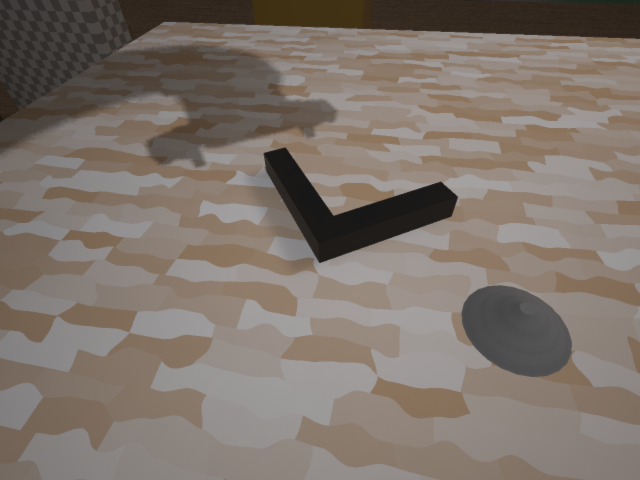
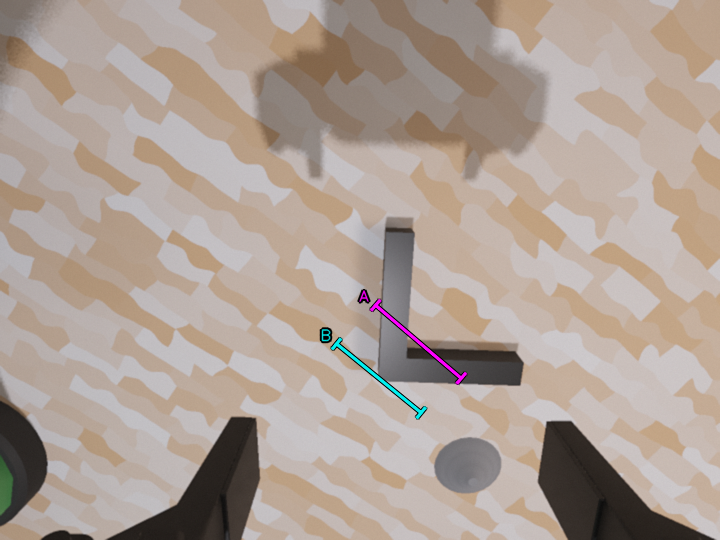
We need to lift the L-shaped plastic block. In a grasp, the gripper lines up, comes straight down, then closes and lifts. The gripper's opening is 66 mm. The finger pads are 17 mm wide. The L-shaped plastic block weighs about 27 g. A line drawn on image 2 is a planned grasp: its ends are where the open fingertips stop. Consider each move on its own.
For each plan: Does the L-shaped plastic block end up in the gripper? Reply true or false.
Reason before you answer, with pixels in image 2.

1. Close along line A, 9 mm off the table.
Open fingertips: [375, 305] and [461, 378]
Way in: a finger hits the L-shaped plastic block at [386, 297].
Answer: false

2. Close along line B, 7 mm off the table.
Open fingertips: [336, 343] and [421, 412]
Way in: clear.
The fingers overlap it by 7 mm from their tips.
They meet a corner or a slope.
That's too steep for friction to hold.
Answer: false
